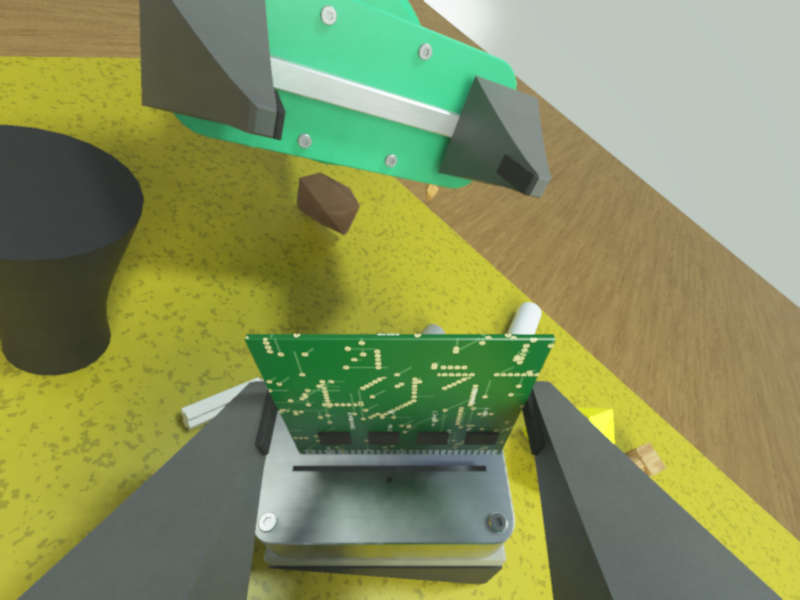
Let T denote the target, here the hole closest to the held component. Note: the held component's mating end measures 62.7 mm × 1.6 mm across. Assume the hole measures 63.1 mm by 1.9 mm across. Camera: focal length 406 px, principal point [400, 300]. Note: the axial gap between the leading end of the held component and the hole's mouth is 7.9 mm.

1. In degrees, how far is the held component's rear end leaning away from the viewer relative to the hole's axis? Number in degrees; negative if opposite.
0.0

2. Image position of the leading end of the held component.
[400, 452]

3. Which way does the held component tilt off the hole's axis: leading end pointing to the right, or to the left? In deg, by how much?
0.0°

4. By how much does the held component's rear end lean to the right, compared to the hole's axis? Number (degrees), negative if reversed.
0.0

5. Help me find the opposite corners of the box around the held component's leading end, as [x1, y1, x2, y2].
[303, 449, 496, 454]

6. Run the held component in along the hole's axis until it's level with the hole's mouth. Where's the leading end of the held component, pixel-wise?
[400, 461]

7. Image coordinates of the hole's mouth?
[389, 468]

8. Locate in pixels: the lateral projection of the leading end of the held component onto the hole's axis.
[389, 459]

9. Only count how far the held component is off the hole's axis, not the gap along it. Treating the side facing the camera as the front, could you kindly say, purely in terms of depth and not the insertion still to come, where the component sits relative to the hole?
Behind it

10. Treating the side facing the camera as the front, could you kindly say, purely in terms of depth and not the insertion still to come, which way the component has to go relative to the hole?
Toward the front

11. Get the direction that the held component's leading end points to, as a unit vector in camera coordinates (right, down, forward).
[0.00, 0.66, 0.75]

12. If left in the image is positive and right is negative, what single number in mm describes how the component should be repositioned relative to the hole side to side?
+3.5 mm

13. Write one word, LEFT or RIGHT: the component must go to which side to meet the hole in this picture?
LEFT

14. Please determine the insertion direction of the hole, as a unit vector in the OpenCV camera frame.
[0.00, 0.66, 0.75]

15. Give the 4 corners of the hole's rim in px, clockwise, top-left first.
[295, 465], [483, 465], [484, 471], [294, 471]
